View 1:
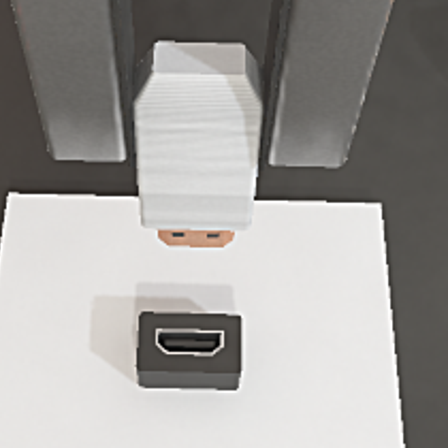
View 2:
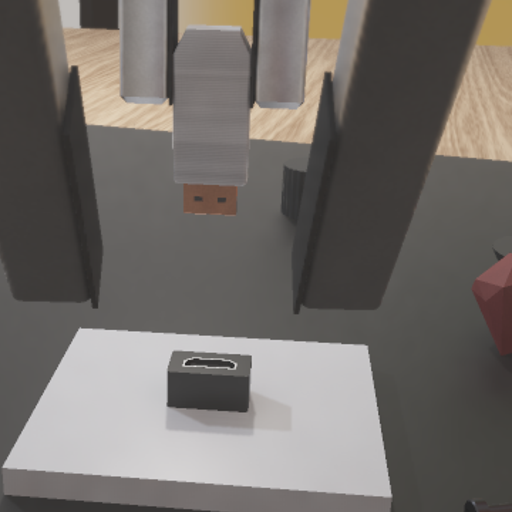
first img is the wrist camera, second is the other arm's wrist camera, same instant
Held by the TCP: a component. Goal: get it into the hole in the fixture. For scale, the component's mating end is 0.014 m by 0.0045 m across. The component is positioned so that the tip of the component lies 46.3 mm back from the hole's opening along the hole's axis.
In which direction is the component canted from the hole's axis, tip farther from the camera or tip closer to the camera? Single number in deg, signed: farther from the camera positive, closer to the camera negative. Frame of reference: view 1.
-5

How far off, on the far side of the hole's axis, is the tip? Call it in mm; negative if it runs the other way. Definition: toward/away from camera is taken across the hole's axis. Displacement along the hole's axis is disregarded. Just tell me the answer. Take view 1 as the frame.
2.5

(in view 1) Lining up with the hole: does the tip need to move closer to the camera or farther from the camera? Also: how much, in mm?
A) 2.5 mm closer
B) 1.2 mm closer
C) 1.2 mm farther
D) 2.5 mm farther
A

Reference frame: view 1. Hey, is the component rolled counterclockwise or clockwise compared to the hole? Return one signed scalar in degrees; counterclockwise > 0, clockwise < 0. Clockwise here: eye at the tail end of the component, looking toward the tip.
0

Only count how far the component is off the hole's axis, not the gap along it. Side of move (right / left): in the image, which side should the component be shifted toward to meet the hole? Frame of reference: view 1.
Left

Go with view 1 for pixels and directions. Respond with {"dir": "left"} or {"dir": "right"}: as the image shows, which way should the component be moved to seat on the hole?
{"dir": "left"}

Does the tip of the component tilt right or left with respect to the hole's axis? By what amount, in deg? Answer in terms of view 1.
0 degrees
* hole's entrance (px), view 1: [189, 342]
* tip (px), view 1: [195, 237]
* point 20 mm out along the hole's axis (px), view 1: [190, 306]
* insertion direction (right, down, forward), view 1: [-0.01, 0.53, 0.85]
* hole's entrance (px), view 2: [210, 363]
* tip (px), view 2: [210, 211]
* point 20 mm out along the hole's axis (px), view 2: [211, 299]
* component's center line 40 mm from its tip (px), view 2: [213, 59]
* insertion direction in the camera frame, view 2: [-0.02, 0.92, 0.39]
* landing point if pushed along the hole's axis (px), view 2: [206, 366]
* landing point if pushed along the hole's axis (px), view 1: [193, 331]
